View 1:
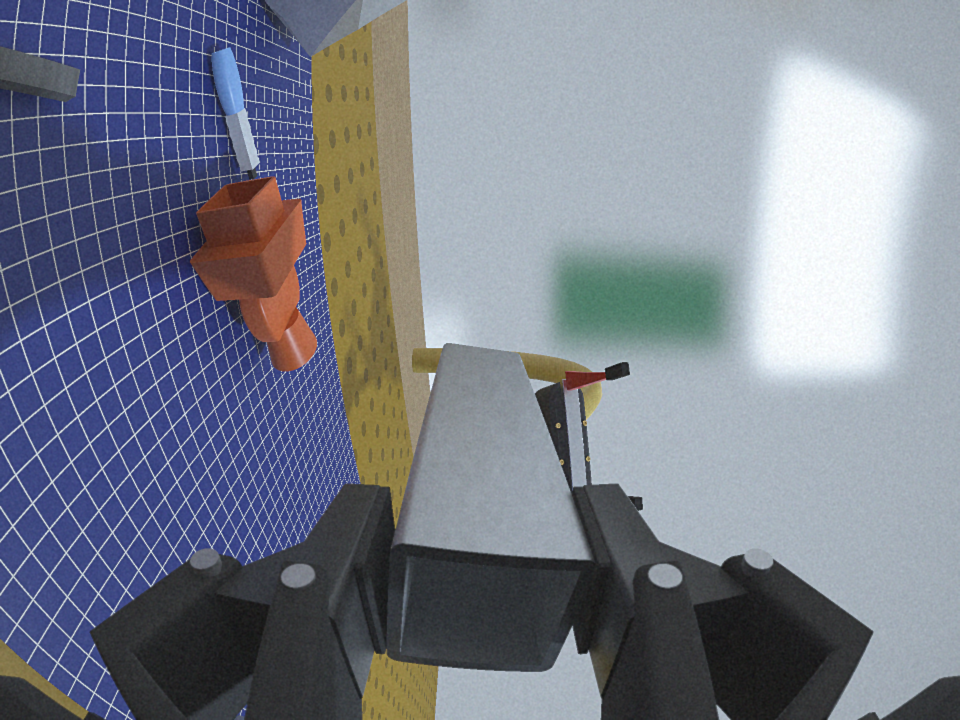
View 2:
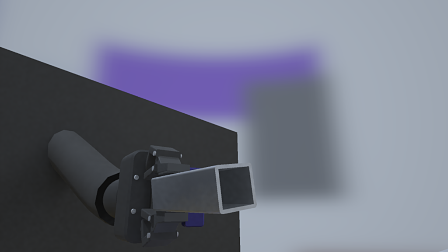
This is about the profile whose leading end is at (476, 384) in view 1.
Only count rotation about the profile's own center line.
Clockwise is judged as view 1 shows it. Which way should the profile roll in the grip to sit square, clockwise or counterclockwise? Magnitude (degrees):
counterclockwise, 9°
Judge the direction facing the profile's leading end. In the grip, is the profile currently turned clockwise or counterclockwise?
counterclockwise
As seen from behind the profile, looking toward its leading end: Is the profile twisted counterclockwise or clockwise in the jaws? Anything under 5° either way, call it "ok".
clockwise
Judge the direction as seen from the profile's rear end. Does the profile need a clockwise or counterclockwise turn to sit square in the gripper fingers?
counterclockwise
